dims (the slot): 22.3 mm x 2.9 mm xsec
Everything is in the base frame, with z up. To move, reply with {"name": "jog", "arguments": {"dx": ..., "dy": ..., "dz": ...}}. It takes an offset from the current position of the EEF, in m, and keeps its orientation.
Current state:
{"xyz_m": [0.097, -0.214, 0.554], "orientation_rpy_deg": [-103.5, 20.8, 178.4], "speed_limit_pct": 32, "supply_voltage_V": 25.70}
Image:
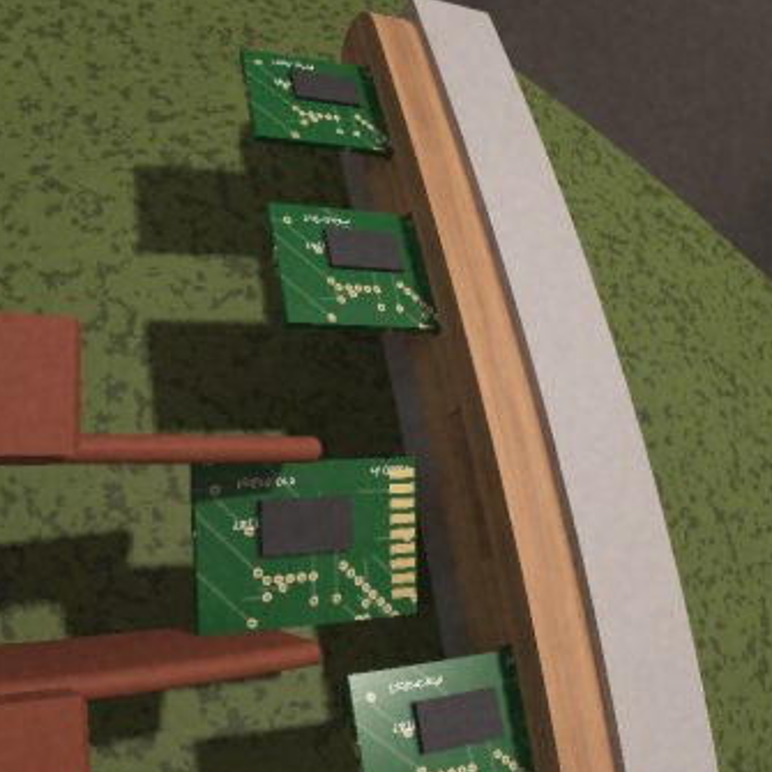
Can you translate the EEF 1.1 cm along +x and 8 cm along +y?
{"name": "jog", "arguments": {"dx": 0.011, "dy": 0.080, "dz": 0.000}}
